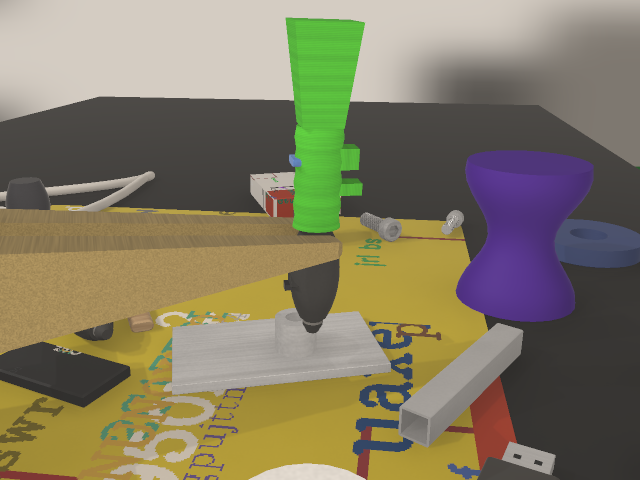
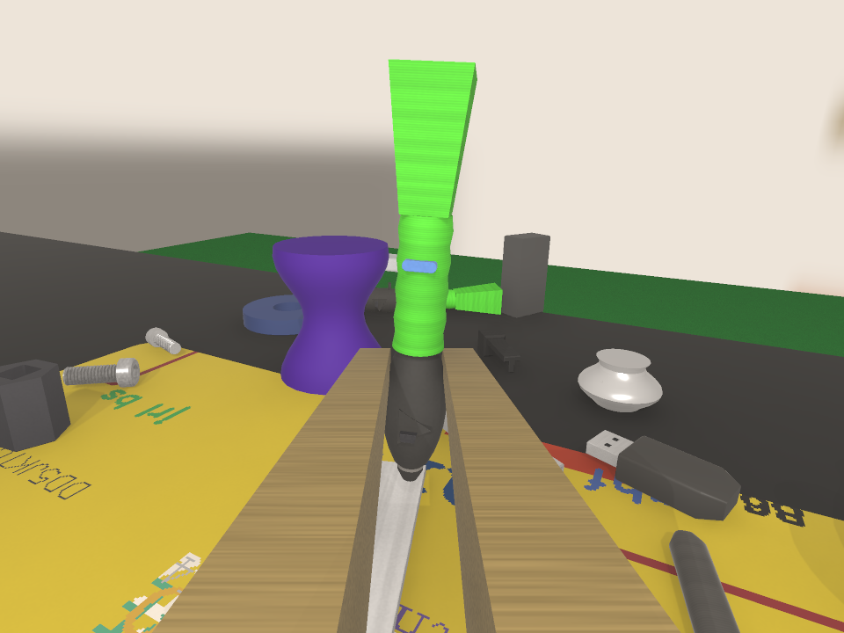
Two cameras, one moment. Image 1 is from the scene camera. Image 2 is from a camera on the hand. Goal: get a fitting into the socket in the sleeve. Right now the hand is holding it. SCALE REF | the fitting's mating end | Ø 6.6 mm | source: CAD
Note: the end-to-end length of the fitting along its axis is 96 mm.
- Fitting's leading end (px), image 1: (312,330)
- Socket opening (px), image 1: (295,316)
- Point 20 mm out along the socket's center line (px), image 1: (295,263)
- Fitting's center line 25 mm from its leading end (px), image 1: (314,259)
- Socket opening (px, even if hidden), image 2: (346,485)
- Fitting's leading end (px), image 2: (409,477)
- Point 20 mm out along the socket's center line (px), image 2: (344,416)
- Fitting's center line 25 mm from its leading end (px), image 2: (415,388)
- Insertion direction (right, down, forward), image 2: [-0.02, 0.95, 0.30]
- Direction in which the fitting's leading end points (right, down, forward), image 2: [-0.06, 0.96, 0.28]
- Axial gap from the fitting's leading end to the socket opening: 2.4 mm
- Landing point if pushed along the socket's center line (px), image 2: (409,484)
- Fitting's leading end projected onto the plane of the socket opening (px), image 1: (312,336)
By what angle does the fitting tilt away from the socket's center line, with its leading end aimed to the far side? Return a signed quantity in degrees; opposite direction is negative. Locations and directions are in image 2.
-1
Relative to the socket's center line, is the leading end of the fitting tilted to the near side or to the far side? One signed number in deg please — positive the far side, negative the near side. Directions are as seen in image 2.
-1
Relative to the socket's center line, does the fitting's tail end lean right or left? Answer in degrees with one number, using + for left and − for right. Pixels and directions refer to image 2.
-3
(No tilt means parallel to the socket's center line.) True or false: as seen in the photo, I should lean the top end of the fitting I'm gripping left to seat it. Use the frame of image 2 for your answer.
True
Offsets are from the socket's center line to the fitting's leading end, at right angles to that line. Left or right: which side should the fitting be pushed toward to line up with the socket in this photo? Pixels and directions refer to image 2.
left
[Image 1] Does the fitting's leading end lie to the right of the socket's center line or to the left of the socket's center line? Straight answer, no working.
Right
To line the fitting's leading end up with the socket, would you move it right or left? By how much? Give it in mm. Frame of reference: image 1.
5.6 mm left
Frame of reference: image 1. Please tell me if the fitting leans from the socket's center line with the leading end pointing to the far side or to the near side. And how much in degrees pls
2° to the far side
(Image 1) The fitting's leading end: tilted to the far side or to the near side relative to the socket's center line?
Far side
